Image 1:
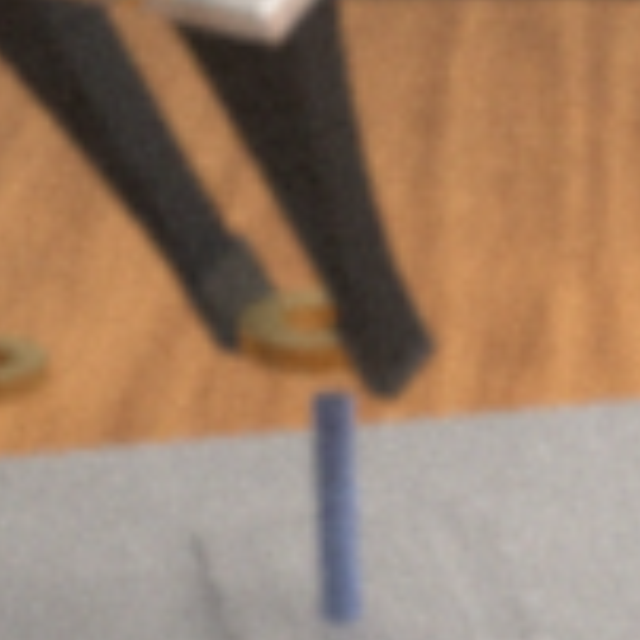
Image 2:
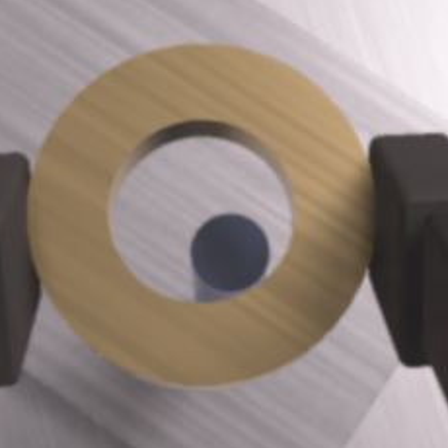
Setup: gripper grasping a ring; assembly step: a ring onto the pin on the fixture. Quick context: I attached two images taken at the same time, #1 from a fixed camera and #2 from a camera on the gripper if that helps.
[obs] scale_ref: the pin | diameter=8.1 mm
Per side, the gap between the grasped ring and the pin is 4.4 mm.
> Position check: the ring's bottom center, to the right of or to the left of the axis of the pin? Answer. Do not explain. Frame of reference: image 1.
left
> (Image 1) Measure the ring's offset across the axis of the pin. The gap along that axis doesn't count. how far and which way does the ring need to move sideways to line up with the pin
1.1 mm right
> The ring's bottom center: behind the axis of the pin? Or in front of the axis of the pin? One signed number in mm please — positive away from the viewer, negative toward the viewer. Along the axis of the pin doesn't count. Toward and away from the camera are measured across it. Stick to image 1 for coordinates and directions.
2.8
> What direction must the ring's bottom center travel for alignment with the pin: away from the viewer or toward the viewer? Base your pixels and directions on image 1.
toward
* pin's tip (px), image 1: [332, 397]
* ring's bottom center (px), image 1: [324, 347]
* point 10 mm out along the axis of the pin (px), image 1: [330, 347]
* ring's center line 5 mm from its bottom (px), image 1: [323, 322]
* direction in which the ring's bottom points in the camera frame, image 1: [0.00, 0.87, 0.50]
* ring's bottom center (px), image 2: [202, 223]
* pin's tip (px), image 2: [230, 252]
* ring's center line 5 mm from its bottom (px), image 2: [201, 212]
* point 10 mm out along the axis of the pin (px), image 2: [231, 232]
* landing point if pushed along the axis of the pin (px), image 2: [202, 241]
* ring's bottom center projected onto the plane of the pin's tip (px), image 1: [325, 392]
